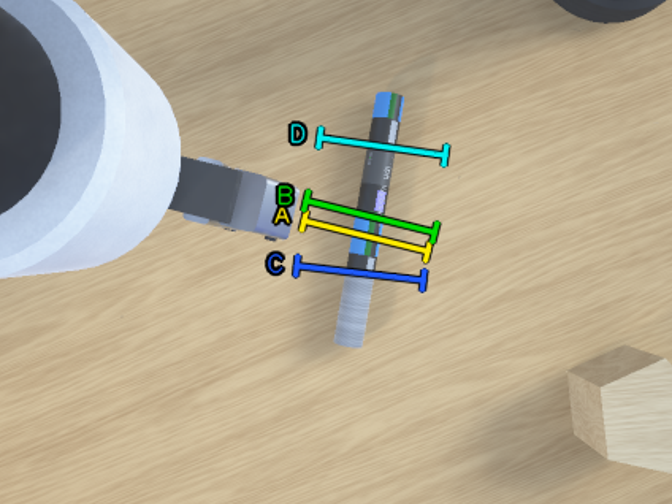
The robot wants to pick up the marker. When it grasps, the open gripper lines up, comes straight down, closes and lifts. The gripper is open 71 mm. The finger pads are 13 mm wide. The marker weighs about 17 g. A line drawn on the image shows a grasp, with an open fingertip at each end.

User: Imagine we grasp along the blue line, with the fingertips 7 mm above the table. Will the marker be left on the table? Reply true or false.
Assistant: false
